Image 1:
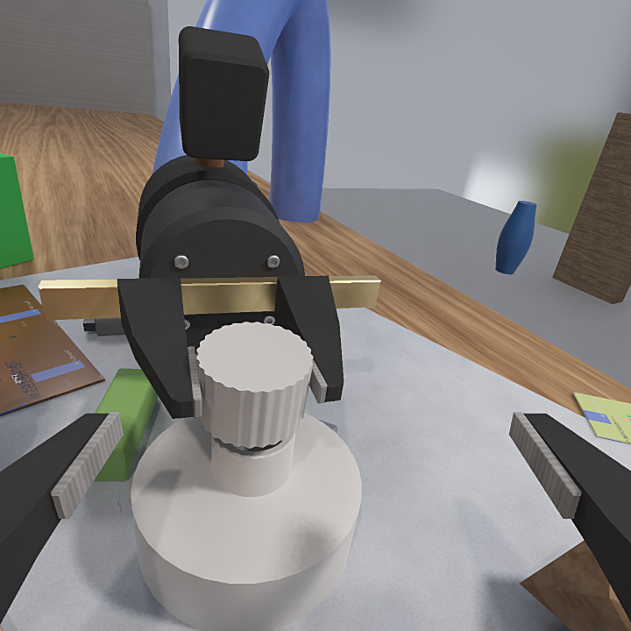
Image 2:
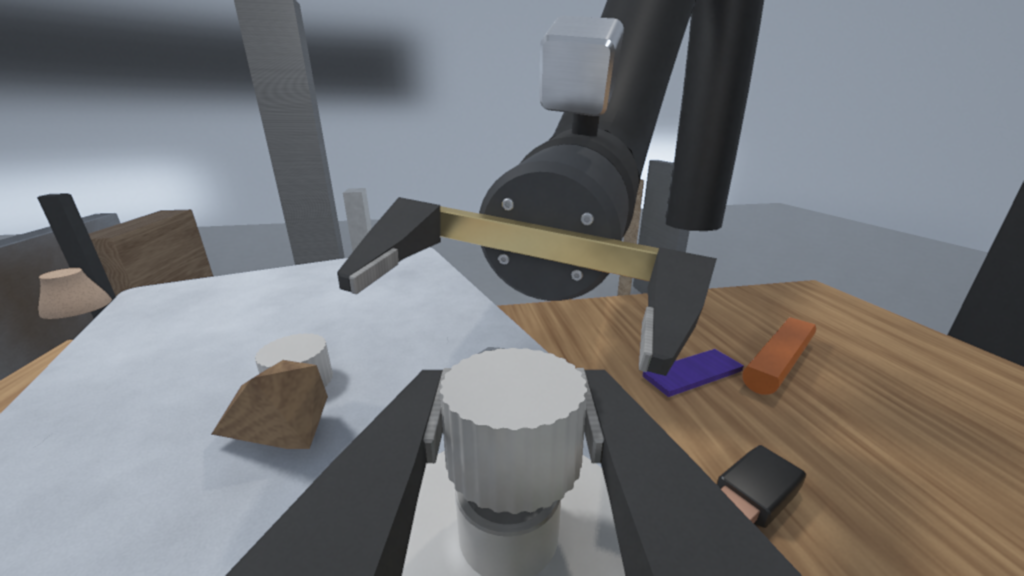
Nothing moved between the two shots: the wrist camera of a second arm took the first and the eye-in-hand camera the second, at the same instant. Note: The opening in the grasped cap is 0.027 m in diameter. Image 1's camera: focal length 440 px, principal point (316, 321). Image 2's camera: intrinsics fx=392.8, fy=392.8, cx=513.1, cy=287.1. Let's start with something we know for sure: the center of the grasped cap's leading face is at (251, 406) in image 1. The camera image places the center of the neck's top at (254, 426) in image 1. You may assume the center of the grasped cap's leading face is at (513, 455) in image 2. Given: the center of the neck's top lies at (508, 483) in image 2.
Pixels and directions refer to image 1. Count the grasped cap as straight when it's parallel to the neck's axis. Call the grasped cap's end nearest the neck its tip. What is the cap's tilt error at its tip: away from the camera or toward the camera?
The tip is off by 4° away from the camera.
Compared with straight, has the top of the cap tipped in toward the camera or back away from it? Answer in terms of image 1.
It has tipped 4 degrees in toward the camera.
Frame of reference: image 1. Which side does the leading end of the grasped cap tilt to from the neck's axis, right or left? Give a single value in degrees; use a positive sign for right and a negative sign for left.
-1
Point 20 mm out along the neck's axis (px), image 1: (257, 373)
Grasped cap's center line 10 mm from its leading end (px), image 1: (253, 381)
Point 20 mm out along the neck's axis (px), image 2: (507, 418)
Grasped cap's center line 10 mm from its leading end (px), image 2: (513, 419)
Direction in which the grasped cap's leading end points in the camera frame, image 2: [0.00, 0.95, 0.32]
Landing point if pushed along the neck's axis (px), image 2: (513, 481)
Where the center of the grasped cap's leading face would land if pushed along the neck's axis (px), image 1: (250, 428)
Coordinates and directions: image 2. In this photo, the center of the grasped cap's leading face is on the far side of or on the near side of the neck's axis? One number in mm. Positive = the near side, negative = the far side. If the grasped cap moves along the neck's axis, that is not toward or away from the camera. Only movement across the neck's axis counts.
-0.5
